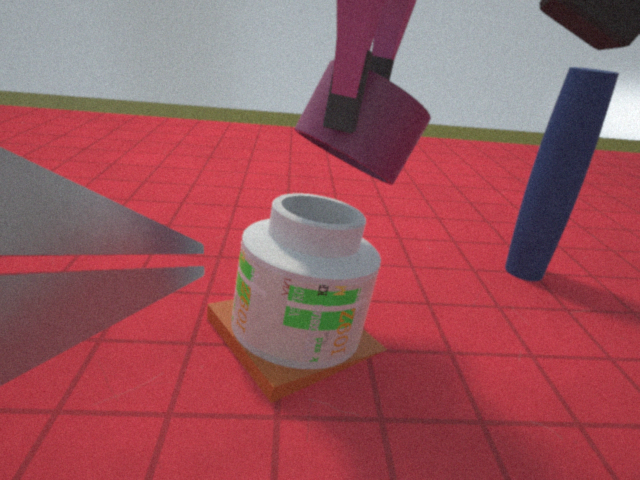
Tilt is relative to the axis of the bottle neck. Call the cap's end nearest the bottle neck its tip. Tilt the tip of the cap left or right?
Right
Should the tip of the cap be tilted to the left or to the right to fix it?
The tip should be tilted to the right.
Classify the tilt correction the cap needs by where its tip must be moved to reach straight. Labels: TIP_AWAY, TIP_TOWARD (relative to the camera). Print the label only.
TIP_AWAY
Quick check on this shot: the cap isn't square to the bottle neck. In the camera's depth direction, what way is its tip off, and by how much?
Toward the camera, 15°
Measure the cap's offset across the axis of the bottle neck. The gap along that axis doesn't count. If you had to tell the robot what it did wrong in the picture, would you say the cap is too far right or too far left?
I'd say it's too far right.
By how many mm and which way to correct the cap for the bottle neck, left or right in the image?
5.7 mm left
